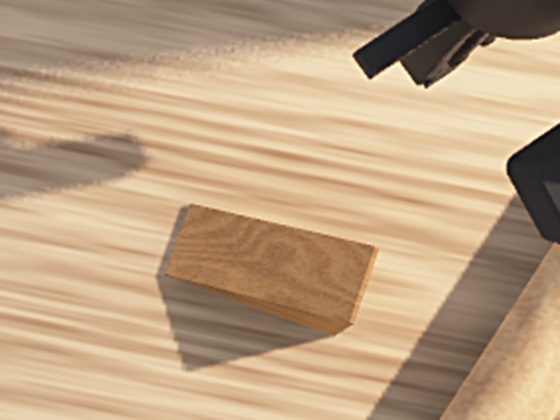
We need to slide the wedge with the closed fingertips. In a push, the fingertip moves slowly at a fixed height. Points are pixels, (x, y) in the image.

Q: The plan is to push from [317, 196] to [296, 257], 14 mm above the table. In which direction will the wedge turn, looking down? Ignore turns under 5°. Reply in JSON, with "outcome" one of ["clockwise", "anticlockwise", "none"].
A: {"outcome": "none"}
